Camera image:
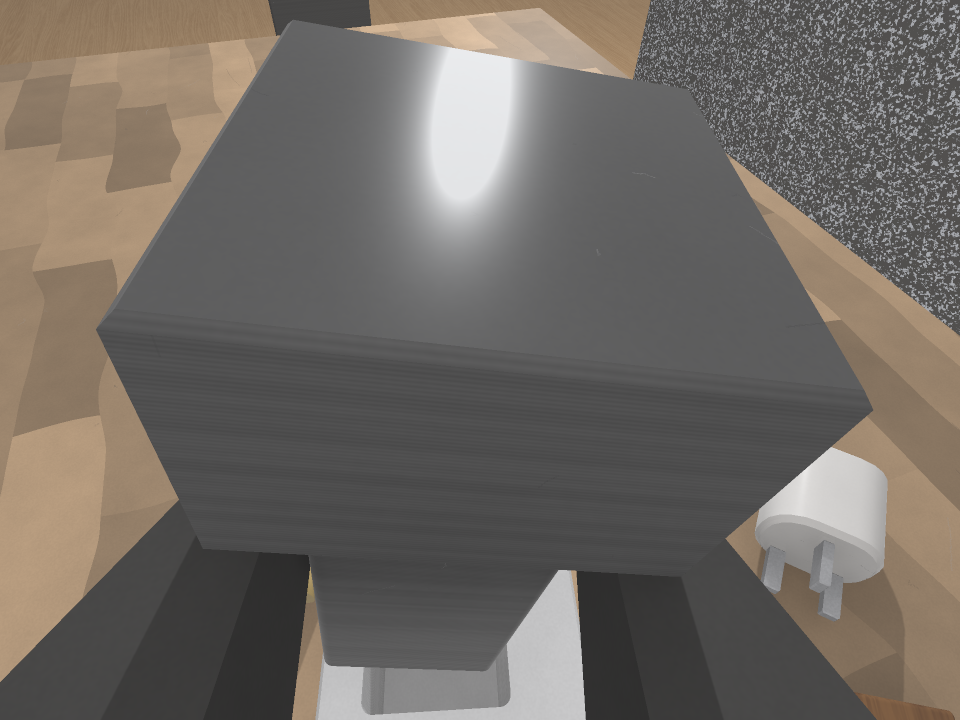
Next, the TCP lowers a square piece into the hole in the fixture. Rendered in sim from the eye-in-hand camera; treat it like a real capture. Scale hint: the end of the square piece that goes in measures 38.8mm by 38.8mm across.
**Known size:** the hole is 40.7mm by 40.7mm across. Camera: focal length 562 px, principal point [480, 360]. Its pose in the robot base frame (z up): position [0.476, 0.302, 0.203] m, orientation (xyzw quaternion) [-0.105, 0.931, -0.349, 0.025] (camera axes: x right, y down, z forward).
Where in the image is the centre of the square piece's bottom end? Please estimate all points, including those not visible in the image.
[414, 583]
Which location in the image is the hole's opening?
[436, 630]
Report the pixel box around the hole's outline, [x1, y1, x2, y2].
[360, 558, 511, 715]
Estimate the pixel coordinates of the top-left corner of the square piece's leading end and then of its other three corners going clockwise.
[348, 507], [489, 517], [491, 671], [322, 665]
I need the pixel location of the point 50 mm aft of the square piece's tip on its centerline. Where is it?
[435, 486]
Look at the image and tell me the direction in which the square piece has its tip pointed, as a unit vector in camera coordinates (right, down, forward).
[-0.16, 0.66, 0.74]
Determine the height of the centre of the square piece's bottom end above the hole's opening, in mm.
32 mm
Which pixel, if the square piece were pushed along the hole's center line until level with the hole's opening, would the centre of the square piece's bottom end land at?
[421, 622]
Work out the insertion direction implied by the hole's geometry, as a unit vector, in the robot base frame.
[0.00, 0.00, -1.00]
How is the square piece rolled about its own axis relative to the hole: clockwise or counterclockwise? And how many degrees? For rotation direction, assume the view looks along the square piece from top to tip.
Clockwise, 3.0°
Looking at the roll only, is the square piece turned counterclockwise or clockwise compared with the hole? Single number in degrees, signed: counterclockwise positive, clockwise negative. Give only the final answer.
-3.0
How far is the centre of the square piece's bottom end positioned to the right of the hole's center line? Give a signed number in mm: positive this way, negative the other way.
-4
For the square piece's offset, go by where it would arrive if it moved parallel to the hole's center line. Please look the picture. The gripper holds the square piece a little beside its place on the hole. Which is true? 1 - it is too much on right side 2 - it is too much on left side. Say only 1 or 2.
2
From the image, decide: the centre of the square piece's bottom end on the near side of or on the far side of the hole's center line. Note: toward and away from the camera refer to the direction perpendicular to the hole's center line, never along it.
Far side
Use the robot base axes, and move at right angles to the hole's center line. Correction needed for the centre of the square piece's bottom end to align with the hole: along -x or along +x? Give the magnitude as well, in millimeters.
-x, 5 mm
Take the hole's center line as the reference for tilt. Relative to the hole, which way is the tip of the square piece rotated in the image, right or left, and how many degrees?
Left, 7.9 degrees
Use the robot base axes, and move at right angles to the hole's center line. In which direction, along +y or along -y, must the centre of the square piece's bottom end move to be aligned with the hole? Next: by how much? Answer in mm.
+y, 1 mm
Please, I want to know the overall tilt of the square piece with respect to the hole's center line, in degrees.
8.0°
